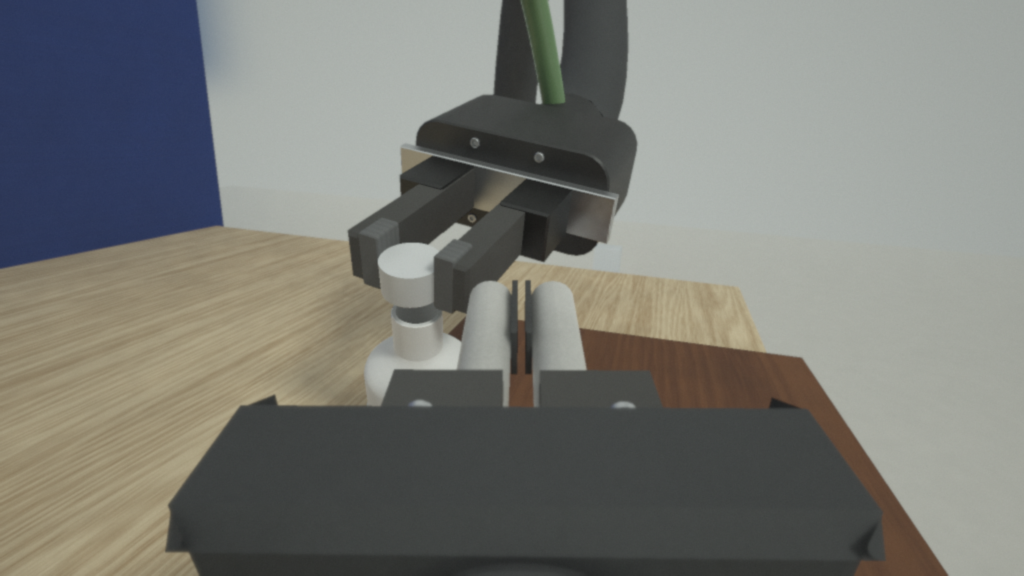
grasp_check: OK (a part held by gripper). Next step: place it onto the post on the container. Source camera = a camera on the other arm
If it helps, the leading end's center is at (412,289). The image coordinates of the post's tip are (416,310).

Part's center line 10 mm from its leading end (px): (411,268)
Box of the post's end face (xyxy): [391, 295, 441, 326]
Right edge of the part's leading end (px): (443,287)
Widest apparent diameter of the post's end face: 50 px
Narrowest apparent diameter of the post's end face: 30 px
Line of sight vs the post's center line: 52°
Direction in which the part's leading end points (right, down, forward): [-0.06, 0.80, 0.60]
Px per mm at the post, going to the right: 2.5
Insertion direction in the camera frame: [-0.07, 0.81, 0.58]

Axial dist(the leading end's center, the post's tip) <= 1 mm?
No
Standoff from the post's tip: 10.5 mm
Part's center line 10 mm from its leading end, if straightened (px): (411,267)
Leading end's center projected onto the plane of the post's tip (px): (413,310)

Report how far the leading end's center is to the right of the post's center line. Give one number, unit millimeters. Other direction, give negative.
-1.3
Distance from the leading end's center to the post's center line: 1.3 mm
